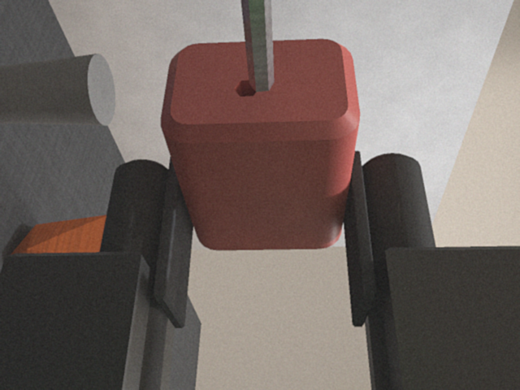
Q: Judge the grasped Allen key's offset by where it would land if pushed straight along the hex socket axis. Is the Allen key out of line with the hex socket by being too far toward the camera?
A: Yes

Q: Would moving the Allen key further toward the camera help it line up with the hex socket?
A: No

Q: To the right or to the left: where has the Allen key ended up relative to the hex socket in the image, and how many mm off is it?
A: To the right, 2.3 mm

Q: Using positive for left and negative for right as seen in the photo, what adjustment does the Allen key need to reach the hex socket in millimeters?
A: +2.3 mm

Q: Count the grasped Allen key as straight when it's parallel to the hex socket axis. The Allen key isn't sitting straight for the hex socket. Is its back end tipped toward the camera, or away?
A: Toward

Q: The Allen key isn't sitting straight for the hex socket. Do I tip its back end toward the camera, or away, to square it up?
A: Away

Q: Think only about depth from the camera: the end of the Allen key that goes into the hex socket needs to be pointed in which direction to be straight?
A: Toward the camera
